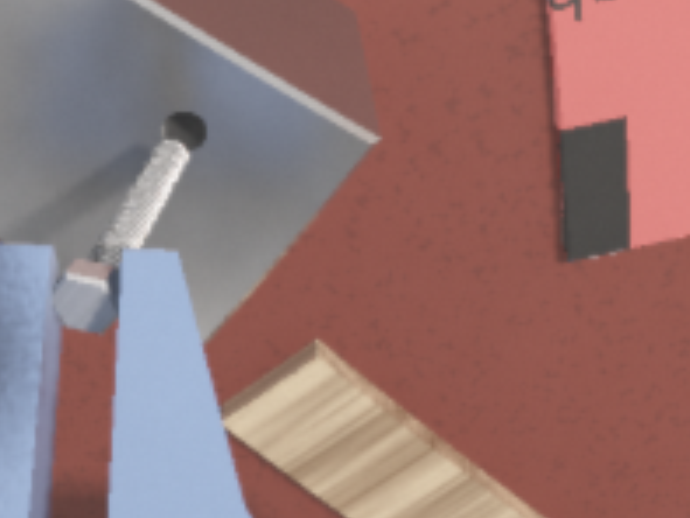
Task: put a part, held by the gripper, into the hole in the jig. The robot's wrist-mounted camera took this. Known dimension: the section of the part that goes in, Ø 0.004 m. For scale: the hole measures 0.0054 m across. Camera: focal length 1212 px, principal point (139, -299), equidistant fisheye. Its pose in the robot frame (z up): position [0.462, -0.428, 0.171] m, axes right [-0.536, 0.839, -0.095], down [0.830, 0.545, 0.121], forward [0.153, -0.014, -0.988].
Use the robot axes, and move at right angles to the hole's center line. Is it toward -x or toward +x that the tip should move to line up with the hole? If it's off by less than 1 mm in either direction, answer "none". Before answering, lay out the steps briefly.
Move to the right ≈ 1.0 mm, along [-0.44, 0.90, 0.00]
Move away from the viewer ≈ 0.8 mm, along [0.90, 0.44, 0.00]
x: 1.0 × -0.44 + 0.8 × 0.9 = 0.3 mm
Final answer: none
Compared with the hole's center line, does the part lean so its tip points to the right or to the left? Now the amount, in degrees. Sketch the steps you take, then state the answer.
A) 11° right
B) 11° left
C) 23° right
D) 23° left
Tip at (172, 154)
30 mm back along its center line: (87, 300)
If it were straight, that would be at (148, 308)
The difference has a component of 61.9 px to the left
At about 11.2 px/mm, that's 61.9 / 11.2 = 5.5 mm
Its back end leans asin(5.5 / 30) = 11° that way, so its tip points to the right
Final answer: A
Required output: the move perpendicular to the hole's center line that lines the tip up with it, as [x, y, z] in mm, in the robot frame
[0.3, 1.2, 0.0]
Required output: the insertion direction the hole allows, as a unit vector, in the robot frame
[0.00, 0.00, -1.00]
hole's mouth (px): (184, 131)
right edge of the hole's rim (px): (207, 134)
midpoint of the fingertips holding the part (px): (91, 268)
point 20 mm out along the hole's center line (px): (172, 218)
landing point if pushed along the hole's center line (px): (176, 124)
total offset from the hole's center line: 1.3 mm
